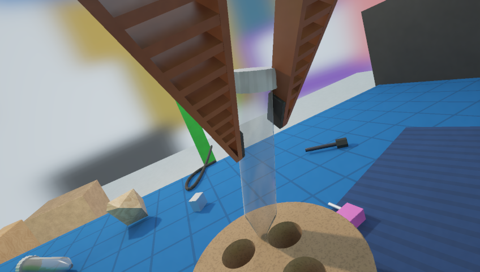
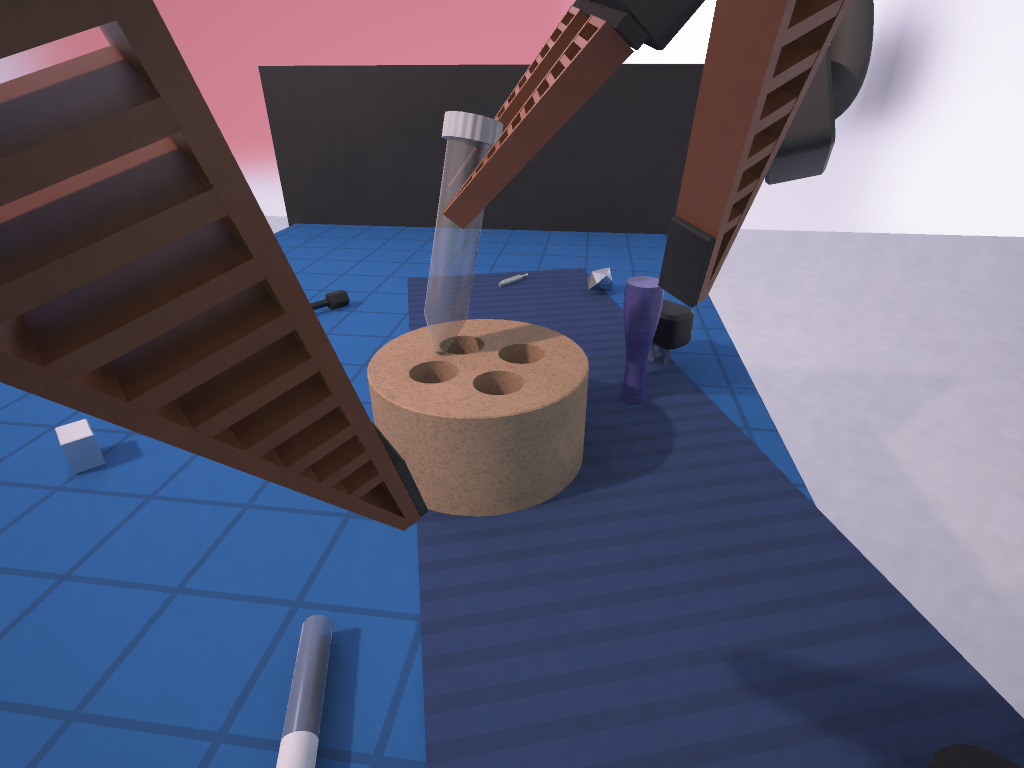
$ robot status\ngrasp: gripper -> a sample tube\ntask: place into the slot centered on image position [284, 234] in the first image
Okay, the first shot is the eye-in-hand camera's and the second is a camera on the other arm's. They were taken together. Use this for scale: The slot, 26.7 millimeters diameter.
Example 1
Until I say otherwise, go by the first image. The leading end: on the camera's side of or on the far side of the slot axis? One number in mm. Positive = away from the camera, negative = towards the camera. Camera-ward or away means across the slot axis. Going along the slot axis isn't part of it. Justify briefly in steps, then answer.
The first image: leading end at x=261, y=235, slot at x=284, y=234
The second image: leading end at x=440, y=352, slot at x=462, y=344
Let g be the gap along the axis, d the offset away from the first image's camera, and s the offset to the right in the first image
s ≈ -16.3 mm
In the first image it looks 4.4 mm out along the axis: 0.75 g + 0.66 d + 0.04 s = 4.4
In the second image it looks -12.9 mm across the axis (right is positive): -0.9 d + 0.43 s = -12.9
Solving: g = 1.0 mm, d = 6.5 mm
So: 6.5
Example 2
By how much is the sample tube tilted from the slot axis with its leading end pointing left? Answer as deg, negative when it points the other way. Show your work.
Leading end at x=261, y=235
50 mm back along its center line: x=258, y=179
If it were straight, that would be at x=239, y=180
The difference has a component of 17.9 px right
At about 1.41 px/mm, that's 17.9 / 1.41 = 12.7 mm
Its back end leans asin(12.7 / 50) = 15° that way, so its leading end points left
So: 15
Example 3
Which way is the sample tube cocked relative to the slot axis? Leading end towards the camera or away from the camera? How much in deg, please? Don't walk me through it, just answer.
Away, 6 deg
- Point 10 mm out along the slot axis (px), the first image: x=280, y=223
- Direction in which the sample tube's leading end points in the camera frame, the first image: [0.09, 0.94, 0.34]
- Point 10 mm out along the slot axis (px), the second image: x=461, y=329
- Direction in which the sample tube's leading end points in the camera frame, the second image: [-0.18, 0.94, 0.28]
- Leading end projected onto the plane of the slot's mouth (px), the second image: x=440, y=354
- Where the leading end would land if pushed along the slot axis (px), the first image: x=262, y=236
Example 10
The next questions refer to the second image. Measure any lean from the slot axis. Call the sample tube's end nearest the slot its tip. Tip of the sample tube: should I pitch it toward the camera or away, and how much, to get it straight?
Away, 11°
